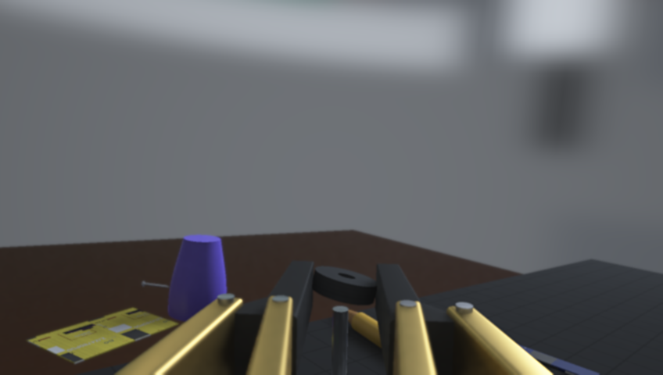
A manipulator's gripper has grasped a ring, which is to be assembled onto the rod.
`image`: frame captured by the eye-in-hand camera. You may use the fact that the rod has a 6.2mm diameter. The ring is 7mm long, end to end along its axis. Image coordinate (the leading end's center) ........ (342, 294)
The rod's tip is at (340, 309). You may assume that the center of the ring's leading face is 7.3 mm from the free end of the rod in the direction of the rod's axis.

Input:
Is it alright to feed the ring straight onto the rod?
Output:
No. Swing the ring's rear end 12 degrees left and 5 degrees toward the camera, pivoting on its leading end. Shift the ring 3.5 mm away from the camera. Then push it straight on.
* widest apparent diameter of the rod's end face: 16 px
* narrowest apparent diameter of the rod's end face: 6 px
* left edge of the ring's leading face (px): (310, 286)
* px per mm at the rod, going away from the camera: 0.9
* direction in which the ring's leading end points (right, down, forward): [-0.23, 0.97, 0.01]
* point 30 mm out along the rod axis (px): (342, 234)
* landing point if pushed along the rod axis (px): (341, 312)
